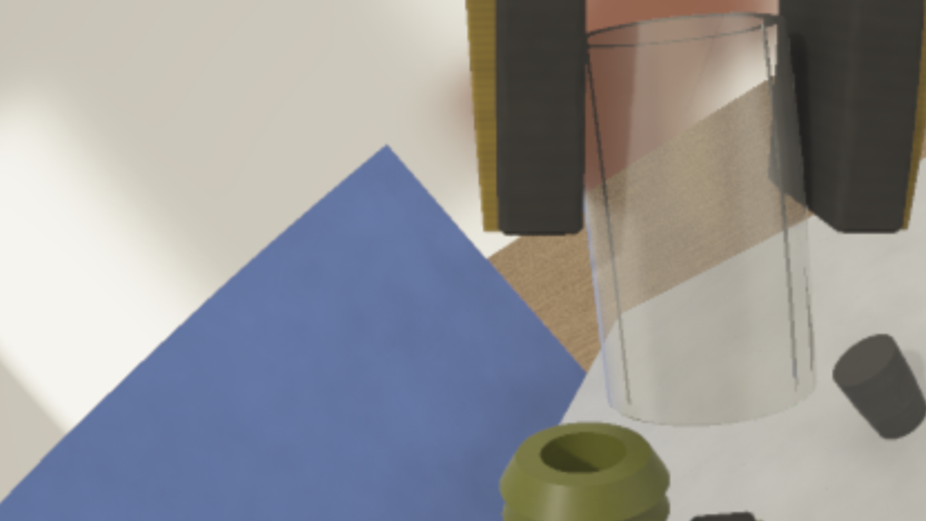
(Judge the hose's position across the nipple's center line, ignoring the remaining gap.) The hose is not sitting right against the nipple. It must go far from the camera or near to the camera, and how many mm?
Near to the camera, by 5 mm.
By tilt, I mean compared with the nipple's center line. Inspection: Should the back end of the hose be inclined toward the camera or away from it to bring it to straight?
The back end should be inclined 6.5° toward the camera.
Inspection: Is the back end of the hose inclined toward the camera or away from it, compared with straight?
The back end is inclined 6.5° away from the camera.
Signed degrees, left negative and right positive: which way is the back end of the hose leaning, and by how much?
-4.5°
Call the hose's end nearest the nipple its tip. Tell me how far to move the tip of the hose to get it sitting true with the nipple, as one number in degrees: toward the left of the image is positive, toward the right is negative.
4.5°
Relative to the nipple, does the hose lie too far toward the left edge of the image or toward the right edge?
It lies too far toward the right edge.
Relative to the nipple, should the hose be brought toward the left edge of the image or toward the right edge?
It should be brought toward the left edge.
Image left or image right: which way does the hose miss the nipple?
Image right
